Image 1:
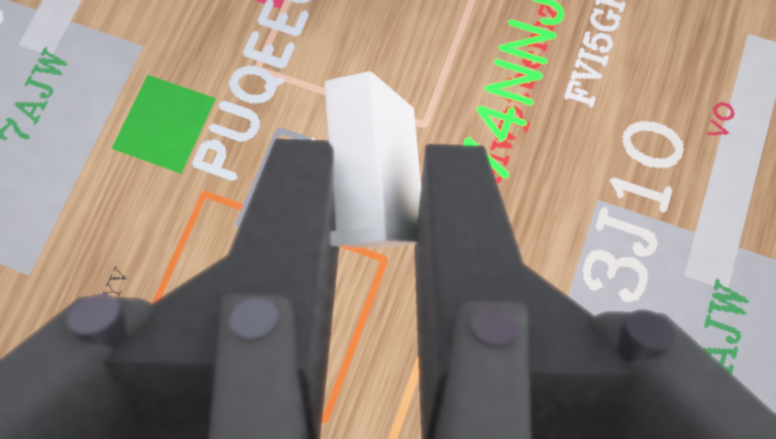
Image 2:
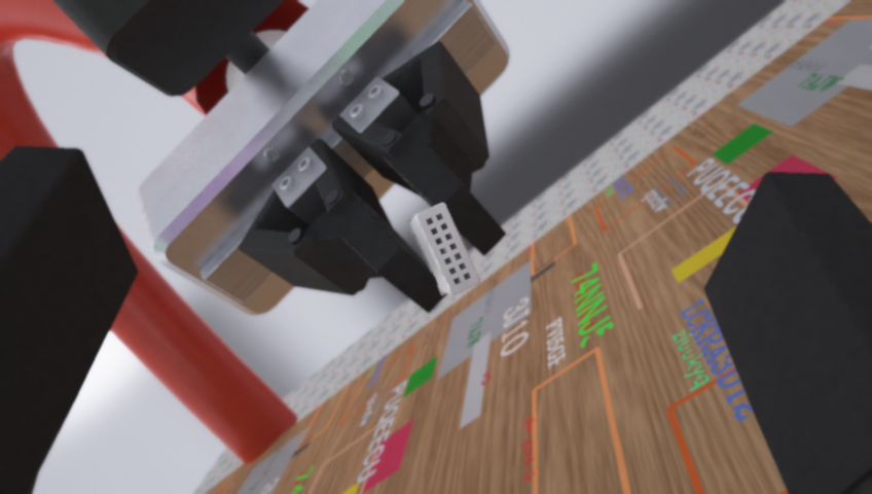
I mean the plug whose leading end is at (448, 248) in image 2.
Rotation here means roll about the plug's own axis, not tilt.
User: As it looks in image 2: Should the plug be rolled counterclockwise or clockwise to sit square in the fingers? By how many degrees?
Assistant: counterclockwise, 21 degrees

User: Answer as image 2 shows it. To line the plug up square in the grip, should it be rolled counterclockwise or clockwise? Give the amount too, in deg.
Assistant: counterclockwise, 21 degrees

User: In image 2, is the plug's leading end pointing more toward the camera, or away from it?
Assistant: toward

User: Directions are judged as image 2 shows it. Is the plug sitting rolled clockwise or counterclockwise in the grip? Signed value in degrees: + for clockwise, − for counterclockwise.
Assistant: 21
